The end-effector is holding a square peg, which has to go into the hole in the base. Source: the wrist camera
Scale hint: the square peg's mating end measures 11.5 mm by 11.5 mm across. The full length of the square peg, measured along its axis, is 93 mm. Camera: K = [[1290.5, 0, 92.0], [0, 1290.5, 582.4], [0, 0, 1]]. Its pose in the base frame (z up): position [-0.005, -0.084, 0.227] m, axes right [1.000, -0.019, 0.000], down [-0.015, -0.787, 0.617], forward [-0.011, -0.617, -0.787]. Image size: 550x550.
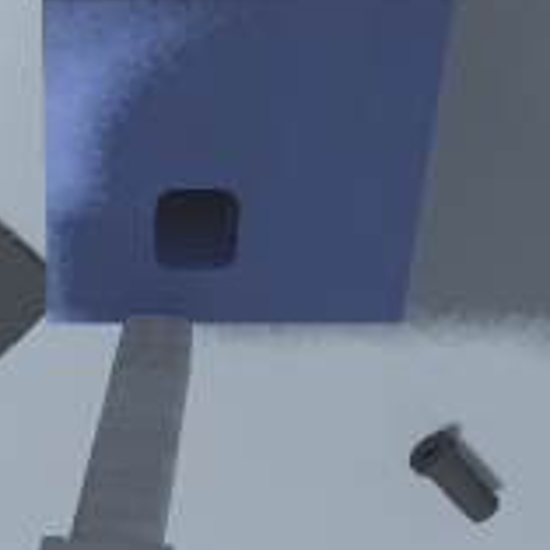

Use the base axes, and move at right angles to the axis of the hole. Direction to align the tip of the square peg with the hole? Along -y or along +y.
+y
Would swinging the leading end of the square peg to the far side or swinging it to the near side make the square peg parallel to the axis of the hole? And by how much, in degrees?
1° to the near side
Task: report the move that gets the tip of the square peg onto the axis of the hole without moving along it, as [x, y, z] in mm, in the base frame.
[5.9, 19.7, 0.0]
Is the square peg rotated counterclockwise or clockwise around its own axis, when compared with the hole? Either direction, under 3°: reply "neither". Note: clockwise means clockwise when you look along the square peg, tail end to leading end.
neither
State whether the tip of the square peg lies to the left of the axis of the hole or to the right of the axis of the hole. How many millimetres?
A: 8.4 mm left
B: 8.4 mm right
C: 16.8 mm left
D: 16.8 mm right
A
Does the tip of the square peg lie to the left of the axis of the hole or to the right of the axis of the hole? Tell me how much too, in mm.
8.4 mm left
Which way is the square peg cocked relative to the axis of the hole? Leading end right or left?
right
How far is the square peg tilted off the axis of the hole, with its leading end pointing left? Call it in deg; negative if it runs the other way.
-8
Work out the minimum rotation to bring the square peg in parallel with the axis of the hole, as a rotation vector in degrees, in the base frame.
[0, 8, 0]
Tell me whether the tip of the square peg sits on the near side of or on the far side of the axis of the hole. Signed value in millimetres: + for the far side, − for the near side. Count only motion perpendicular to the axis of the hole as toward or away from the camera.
+18.8
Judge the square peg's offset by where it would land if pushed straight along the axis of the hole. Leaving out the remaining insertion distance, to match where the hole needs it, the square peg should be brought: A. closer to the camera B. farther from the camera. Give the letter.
A
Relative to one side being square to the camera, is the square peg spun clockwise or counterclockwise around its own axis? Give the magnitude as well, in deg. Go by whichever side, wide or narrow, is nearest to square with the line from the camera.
9° counterclockwise
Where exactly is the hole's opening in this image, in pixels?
(196, 230)
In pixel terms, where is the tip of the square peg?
(157, 347)
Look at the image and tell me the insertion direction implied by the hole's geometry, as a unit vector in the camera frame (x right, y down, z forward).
[0.00, -0.62, 0.79]
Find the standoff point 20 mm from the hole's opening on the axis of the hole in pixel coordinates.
(205, 286)
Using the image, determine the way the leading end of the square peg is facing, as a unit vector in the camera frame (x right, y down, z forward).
[0.13, -0.61, 0.78]
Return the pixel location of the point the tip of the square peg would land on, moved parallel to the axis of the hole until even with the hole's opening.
(157, 344)
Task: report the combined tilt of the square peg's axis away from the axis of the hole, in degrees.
8
